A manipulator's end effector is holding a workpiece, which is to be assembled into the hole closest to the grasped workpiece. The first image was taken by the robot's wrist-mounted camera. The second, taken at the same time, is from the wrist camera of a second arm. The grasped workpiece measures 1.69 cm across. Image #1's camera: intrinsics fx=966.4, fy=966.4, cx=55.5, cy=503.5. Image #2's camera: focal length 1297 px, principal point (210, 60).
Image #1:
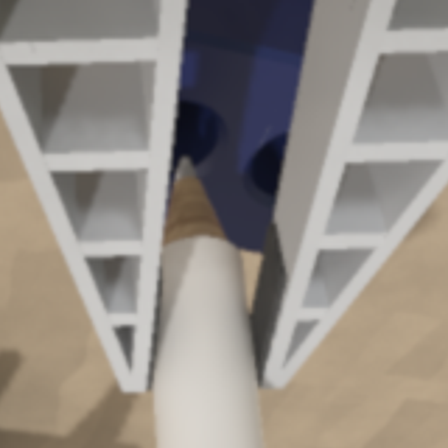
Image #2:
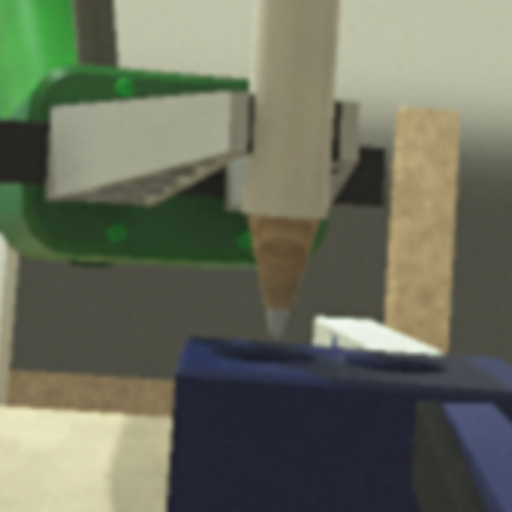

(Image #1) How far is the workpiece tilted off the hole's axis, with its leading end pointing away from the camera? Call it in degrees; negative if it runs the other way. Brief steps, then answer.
Leading end at (184, 161)
50 mm back along its center line: (205, 394)
If it were straight, that would be at (209, 388)
The difference has a component of 5.6 px away from the camera
At about 3.3 px/mm, that's 5.6 / 3.3 = 1.7 mm
Its back end leans asin(1.7 / 50) = 2° that way, so its leading end points towards the camera
=> -2
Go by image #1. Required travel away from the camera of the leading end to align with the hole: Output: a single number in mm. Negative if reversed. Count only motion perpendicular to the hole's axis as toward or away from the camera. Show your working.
Image #1: leading end at (184, 161), hole at (171, 145)
Image #2: leading end at (275, 339), hole at (262, 355)
Let g be the gap along the axis, d the offset away from image #1's camera, and s the offset to the right in image #1
s ≈ 2.1 mm
In image #1 it looks 3.1 mm out along the axis: 0.69 g + 0.72 d - 0.01 s = 3.1
In image #2 it looks 3.1 mm out along the axis: 0.99 g - 0.12 d + 0.06 s = 3.1
Solving: g = 3.2 mm, d = 1.3 mm
=> -1.3
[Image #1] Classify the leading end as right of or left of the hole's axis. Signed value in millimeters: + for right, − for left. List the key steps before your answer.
Leading end at (184, 161), hole at (171, 145)
Gap along the axis ≈ 3.1 mm
Pushed straight in, it lands at (183, 148)
Its miss has a component of 11.4 px right
Scale that way ≈ 5.46 px/mm
Offset = 11.4 / 5.46 = 2.1 mm
=> 2.1
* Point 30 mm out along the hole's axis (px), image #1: (184, 272)
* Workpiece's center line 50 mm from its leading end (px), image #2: (292, 85)
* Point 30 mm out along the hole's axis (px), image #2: (272, 201)
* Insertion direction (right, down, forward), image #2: [-0.07, 0.99, -0.09]
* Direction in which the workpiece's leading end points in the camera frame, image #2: [-0.07, 1.00, -0.05]
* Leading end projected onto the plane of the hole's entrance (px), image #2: (274, 356)
